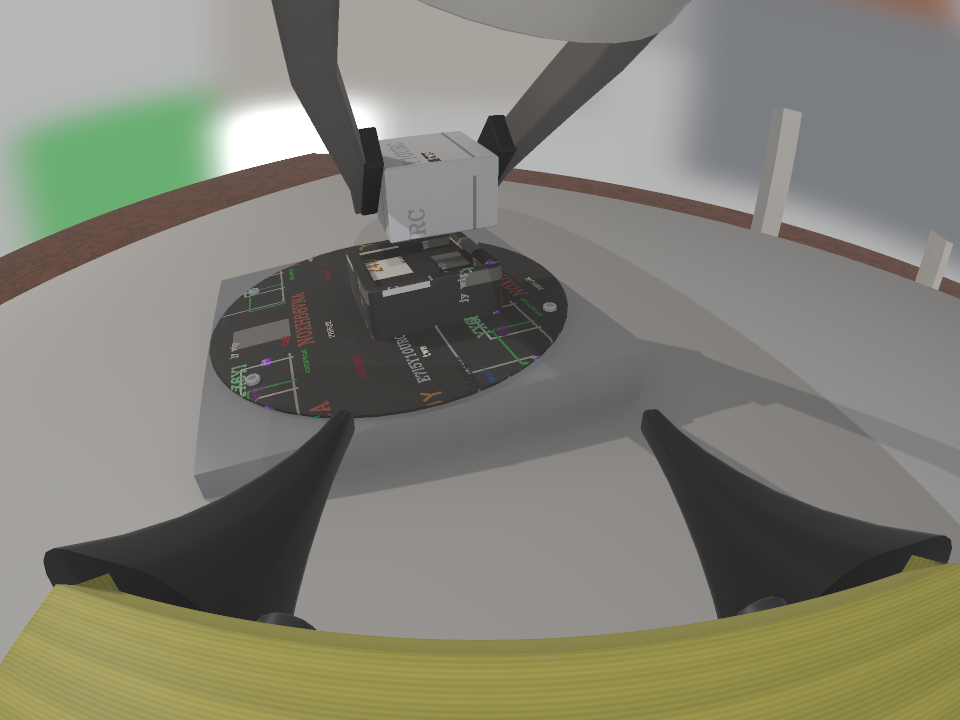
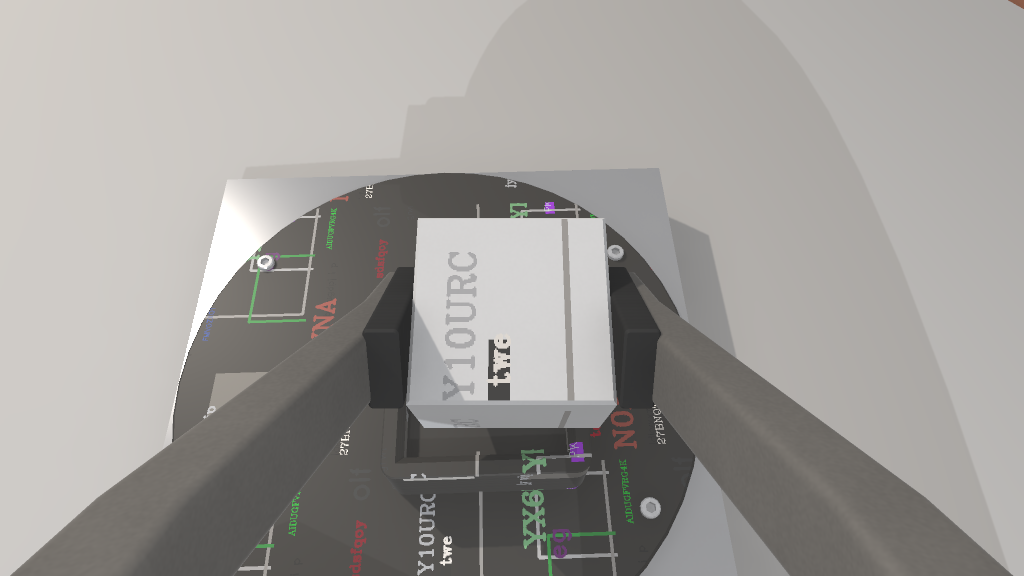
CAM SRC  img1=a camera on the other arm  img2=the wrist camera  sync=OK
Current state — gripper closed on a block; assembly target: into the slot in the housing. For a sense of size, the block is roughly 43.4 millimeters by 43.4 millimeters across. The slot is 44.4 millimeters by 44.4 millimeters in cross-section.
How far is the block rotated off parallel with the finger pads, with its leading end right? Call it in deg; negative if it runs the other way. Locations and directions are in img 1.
0
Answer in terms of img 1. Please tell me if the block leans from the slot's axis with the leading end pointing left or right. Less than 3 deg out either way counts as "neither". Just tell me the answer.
neither
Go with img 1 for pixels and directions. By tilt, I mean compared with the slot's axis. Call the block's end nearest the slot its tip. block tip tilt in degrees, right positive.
-2
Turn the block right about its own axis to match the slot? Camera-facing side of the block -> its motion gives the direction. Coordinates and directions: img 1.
Yes
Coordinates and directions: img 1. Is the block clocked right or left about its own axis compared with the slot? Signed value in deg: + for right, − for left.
-2
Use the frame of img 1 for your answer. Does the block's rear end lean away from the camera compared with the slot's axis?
No
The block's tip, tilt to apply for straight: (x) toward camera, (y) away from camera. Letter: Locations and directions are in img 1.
x
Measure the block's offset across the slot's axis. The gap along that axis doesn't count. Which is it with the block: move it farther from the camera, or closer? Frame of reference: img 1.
Move it closer to the camera, 4 mm.
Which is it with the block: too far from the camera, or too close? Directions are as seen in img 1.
Too far from the camera, 4 mm.
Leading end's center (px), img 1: [430, 214]
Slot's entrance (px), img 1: [417, 255]
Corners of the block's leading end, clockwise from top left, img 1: [373, 205], [460, 192], [494, 226], [392, 243]
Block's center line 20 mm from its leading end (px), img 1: [428, 170]
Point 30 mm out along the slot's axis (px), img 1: [411, 187]
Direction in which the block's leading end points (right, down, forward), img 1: [-0.01, 0.76, 0.64]
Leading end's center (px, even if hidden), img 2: [511, 344]
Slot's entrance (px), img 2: [485, 374]
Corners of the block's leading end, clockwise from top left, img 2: [435, 271], [587, 271], [595, 425], [427, 425]
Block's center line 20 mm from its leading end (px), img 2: [511, 319]
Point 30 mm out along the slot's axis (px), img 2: [480, 329]
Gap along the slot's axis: 17 mm
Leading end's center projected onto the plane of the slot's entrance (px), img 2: [511, 368]
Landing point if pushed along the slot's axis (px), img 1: [433, 250]
